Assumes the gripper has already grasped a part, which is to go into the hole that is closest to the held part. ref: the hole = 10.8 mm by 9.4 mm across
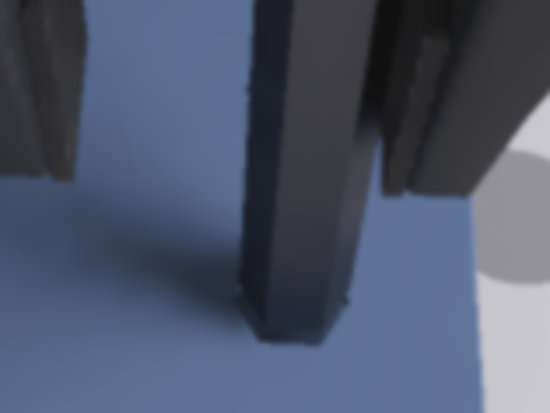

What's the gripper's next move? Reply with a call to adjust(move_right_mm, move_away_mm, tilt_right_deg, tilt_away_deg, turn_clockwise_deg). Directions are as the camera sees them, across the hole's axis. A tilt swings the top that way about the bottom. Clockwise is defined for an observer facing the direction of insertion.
adjust(-0.2, 0.1, 0, 0, 0)
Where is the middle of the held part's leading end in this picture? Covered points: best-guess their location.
(293, 290)
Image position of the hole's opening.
(290, 298)
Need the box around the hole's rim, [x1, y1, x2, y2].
[233, 253, 346, 345]
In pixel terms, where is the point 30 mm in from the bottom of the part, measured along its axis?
(319, 75)
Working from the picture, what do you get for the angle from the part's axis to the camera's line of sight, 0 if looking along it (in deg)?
31°
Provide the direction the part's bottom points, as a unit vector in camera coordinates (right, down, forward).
[-0.02, 0.52, 0.85]
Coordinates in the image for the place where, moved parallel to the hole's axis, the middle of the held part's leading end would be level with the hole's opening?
(292, 300)
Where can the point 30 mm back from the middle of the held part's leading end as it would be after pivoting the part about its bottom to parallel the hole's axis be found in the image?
(323, 75)
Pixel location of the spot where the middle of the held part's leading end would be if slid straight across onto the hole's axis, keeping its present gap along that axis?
(291, 289)
